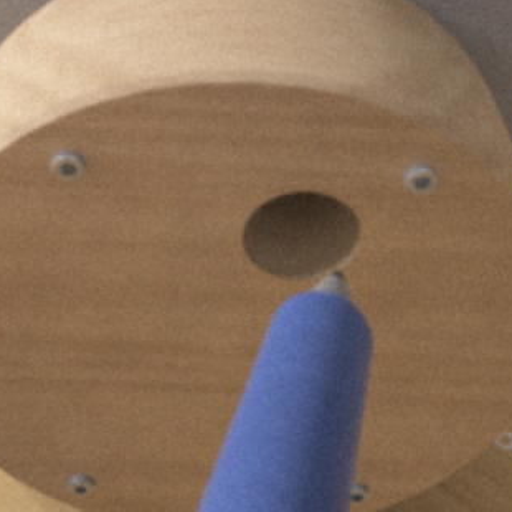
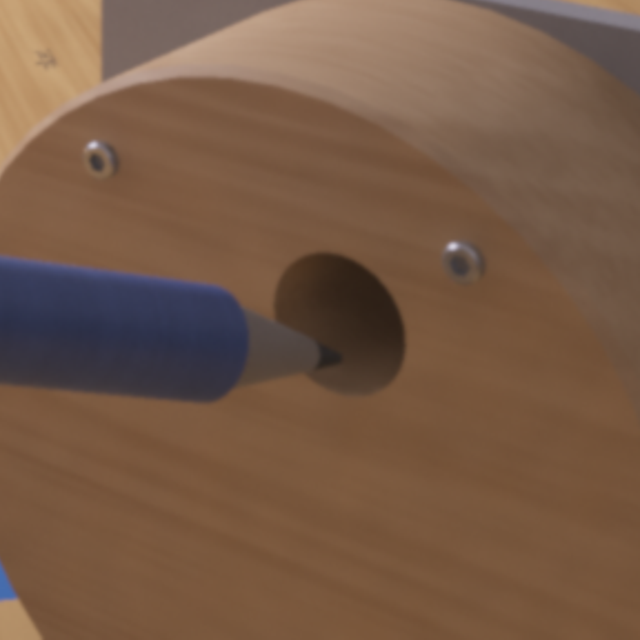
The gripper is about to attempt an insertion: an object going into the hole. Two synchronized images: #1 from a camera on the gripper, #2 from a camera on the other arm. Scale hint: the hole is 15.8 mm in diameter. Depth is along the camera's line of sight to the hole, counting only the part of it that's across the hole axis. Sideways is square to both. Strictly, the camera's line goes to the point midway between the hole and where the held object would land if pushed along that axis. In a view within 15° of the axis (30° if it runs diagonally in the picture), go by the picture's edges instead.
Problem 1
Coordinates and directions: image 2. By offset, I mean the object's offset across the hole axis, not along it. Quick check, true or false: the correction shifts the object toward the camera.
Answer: False
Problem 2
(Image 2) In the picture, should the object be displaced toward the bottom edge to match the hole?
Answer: No
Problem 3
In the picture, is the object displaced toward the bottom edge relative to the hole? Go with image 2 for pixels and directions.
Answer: Yes
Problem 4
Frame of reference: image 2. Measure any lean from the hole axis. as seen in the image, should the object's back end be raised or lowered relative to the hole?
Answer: it should be lowered.
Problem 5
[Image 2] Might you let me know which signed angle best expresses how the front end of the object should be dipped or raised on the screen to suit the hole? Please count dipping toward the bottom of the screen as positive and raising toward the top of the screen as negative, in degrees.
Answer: -25.5°
